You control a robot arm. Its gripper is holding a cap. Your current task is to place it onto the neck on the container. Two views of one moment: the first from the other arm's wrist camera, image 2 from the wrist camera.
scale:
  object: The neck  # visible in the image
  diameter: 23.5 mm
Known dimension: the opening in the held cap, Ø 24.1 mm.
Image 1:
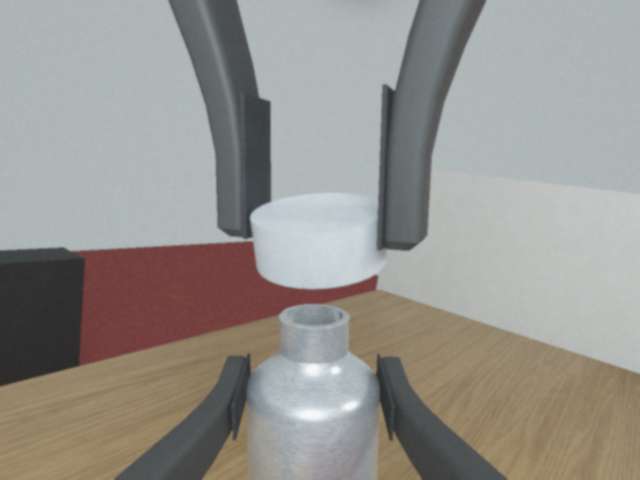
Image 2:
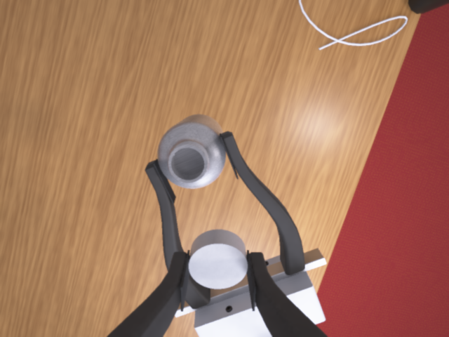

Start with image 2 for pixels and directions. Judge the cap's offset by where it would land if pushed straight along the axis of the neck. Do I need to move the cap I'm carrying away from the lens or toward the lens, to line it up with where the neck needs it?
I need to move it toward the lens.
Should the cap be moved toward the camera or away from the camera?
toward the camera
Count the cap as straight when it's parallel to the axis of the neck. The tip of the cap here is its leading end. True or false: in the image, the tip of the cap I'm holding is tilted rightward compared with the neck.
False
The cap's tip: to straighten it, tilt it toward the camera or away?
Away, by 11.7°.
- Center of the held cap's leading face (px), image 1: (321, 259)
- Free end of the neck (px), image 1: (314, 314)
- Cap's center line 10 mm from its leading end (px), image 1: (318, 217)
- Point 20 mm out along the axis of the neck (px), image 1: (314, 256)
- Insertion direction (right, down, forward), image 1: [-0.01, 0.99, 0.17]
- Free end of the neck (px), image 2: (187, 164)
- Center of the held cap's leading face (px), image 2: (218, 251)
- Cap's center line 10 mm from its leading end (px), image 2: (218, 265)
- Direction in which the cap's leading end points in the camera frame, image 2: [-0.01, -0.43, 0.90]
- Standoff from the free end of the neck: 28.4 mm
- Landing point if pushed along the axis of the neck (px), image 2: (218, 228)
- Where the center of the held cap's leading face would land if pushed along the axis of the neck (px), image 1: (320, 378)
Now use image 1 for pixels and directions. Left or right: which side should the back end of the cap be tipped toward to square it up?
Right
